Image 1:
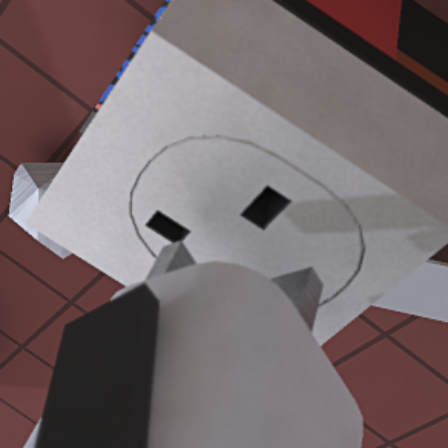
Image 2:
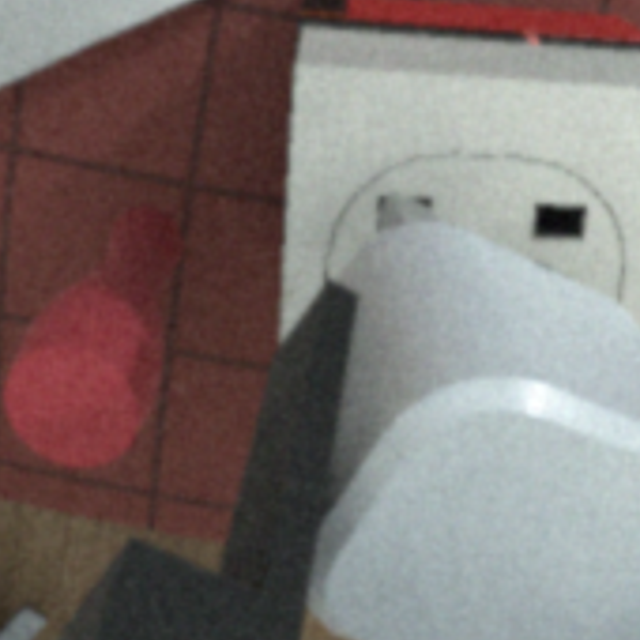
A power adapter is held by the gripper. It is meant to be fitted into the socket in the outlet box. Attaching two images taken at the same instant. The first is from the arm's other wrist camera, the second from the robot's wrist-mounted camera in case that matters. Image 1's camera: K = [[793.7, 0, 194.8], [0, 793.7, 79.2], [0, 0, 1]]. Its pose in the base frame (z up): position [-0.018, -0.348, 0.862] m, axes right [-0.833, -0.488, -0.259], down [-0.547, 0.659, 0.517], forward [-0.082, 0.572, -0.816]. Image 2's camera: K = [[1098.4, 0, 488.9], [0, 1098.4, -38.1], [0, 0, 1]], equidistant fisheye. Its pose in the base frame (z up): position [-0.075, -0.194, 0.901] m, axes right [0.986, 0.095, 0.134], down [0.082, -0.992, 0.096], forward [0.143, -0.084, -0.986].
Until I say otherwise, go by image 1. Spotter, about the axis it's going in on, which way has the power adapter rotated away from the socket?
Clockwise

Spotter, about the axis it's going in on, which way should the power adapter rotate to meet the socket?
Counterclockwise

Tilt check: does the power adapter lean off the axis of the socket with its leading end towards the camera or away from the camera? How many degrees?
away, 4°

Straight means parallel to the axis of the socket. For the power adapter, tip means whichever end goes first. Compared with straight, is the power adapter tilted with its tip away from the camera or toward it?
It's tilted with its tip away from the camera.

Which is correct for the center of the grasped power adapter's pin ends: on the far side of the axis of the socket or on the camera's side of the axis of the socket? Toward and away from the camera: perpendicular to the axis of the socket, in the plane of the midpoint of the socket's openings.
far side

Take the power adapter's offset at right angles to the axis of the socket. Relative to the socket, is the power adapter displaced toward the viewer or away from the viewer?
Away from the viewer

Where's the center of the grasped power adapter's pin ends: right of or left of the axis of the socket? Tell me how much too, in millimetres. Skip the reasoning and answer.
right, 5.6 mm

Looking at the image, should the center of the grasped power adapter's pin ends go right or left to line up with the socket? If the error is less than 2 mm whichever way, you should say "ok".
left

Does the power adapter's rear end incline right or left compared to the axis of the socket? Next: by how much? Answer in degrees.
left, 3°

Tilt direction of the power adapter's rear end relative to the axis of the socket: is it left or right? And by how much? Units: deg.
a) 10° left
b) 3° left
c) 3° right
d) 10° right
b

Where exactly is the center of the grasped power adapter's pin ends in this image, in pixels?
(259, 290)

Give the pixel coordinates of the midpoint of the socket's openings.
(243, 231)

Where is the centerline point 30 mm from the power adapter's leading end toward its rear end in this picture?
(210, 432)

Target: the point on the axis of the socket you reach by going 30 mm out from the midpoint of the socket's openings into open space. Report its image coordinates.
(201, 365)

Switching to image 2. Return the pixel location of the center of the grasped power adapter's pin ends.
(439, 304)

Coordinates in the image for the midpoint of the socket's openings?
(476, 281)

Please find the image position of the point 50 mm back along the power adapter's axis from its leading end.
(531, 535)

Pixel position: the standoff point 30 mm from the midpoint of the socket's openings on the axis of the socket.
(508, 376)

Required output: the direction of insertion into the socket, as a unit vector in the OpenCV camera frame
[-0.13, -0.10, 0.99]

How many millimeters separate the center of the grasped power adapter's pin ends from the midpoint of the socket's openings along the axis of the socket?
9.9 mm

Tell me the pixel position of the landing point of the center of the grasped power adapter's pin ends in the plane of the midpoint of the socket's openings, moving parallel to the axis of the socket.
(433, 277)

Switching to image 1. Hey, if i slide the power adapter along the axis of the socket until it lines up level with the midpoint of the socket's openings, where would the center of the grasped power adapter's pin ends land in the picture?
(270, 250)

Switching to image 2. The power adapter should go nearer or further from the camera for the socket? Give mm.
Further, 2.4 mm.

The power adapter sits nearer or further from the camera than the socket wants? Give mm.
Nearer, 2.4 mm.

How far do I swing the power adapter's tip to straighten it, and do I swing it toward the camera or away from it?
4°, away from the camera
